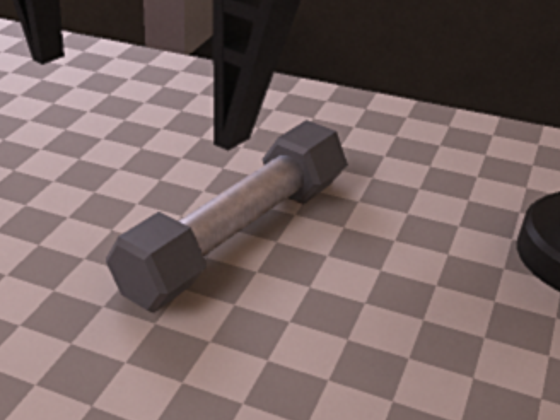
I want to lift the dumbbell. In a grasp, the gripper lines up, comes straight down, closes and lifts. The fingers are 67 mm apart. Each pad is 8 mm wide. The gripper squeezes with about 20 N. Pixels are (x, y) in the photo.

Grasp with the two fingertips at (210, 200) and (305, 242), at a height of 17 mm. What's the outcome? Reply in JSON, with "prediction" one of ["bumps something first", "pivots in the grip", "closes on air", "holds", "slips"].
{"prediction": "holds"}
